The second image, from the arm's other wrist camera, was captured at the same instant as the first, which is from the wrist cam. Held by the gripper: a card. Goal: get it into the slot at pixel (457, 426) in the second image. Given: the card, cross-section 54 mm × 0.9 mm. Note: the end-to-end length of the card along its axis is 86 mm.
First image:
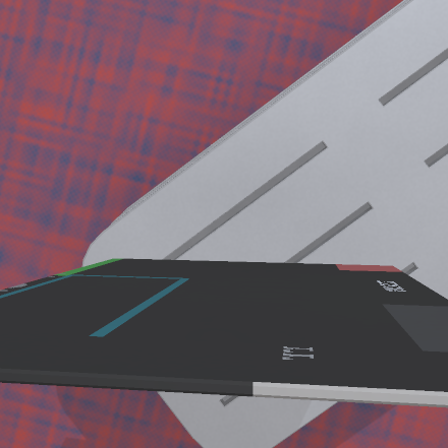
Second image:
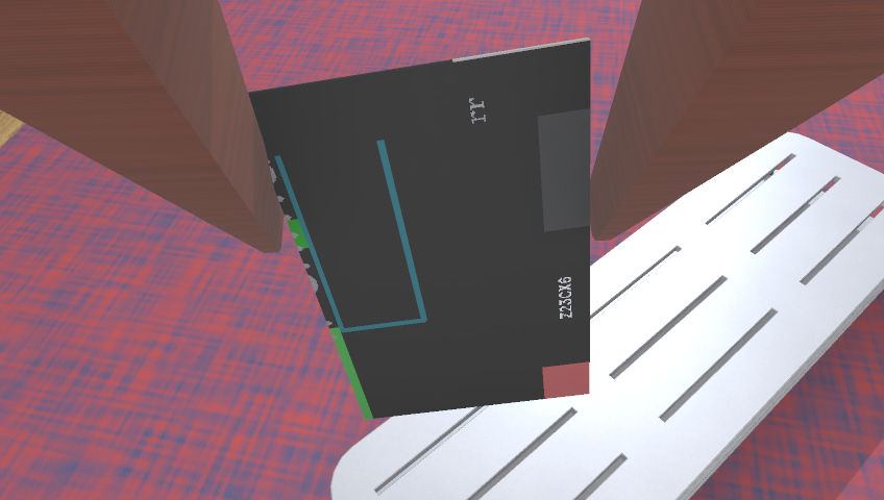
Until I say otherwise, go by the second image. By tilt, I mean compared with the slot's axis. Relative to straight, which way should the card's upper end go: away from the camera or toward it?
Its upper end should go toward the camera.
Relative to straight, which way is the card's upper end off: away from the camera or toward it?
Its upper end is off away from the camera.
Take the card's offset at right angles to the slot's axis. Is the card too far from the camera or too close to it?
Too close to the camera, by 5.3 mm.
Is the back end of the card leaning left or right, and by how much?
Left, 6°
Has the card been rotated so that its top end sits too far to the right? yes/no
no
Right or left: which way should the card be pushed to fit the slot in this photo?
It should be pushed to the left.
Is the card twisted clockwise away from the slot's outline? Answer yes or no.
Yes
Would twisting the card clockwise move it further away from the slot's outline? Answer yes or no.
Yes
